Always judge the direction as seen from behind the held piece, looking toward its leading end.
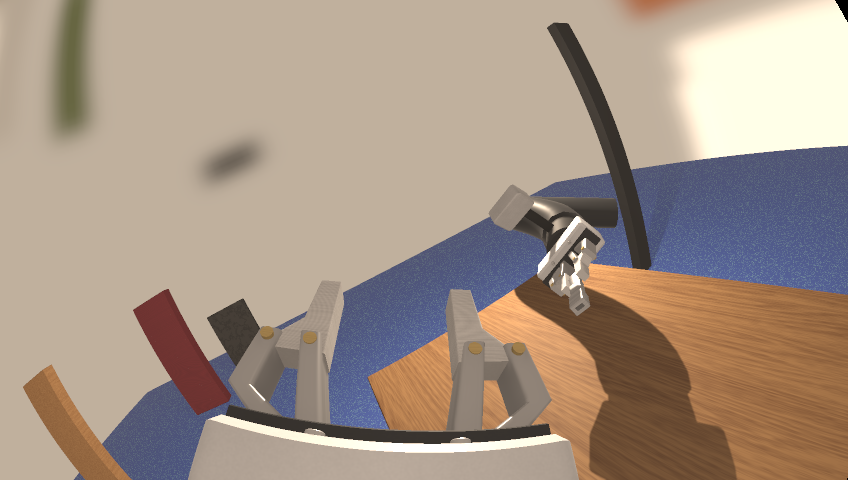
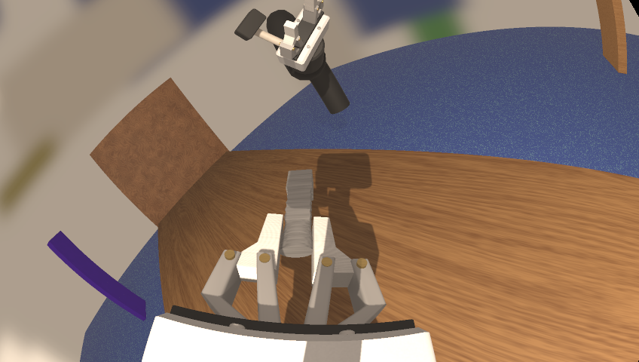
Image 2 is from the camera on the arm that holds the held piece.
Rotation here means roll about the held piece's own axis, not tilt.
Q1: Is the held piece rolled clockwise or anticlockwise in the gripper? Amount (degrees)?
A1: 9.8° anticlockwise
